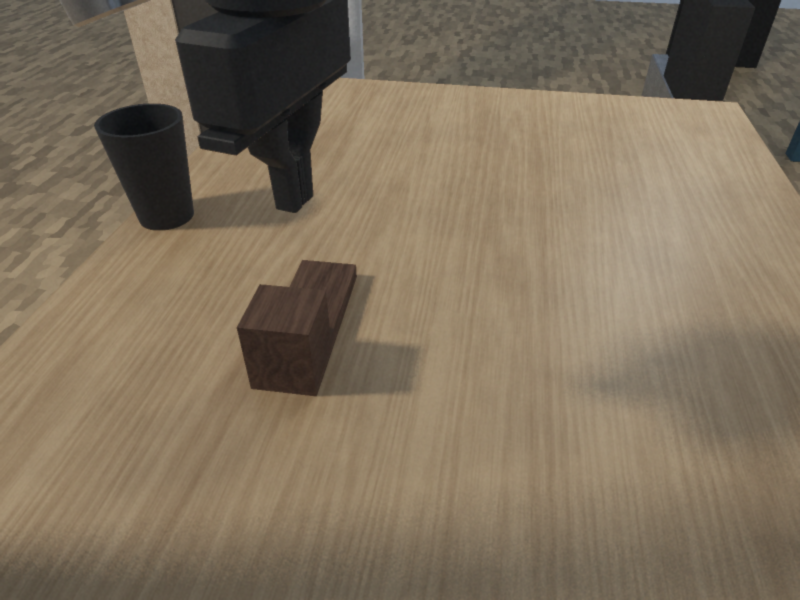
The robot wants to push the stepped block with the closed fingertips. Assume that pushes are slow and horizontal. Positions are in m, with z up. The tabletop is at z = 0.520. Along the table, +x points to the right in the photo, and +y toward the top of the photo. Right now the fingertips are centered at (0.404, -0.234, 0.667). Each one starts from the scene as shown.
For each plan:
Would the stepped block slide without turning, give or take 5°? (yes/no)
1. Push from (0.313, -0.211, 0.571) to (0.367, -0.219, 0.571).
no
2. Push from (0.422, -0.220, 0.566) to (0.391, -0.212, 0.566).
no
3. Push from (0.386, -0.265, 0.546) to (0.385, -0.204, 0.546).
yes
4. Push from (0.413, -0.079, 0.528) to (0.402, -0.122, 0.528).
yes
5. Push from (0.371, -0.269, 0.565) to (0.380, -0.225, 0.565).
yes
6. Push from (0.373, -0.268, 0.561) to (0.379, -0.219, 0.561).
yes
